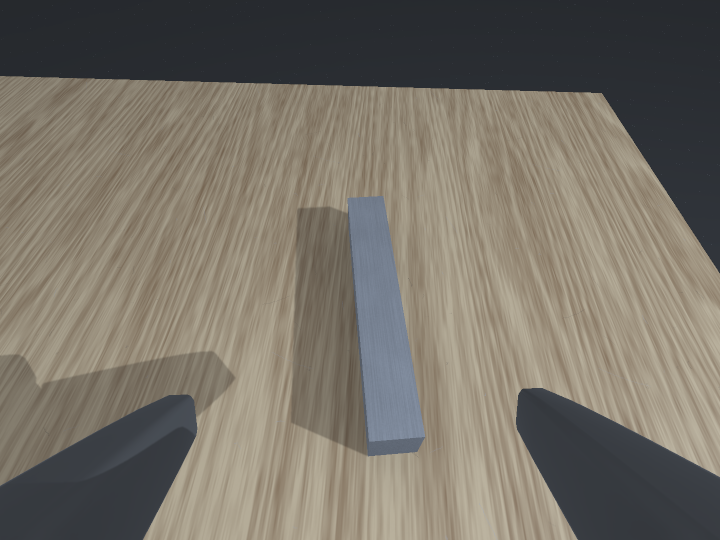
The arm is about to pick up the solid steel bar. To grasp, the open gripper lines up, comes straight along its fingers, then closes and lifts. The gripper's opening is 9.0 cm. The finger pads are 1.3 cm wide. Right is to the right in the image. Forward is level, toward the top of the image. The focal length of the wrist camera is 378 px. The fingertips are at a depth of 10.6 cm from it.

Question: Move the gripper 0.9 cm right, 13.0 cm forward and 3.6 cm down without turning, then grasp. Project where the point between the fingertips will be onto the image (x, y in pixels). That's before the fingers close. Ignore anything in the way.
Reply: (374, 195)

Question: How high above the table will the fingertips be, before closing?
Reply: 5.4 cm

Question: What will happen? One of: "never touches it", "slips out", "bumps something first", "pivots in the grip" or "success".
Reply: never touches it
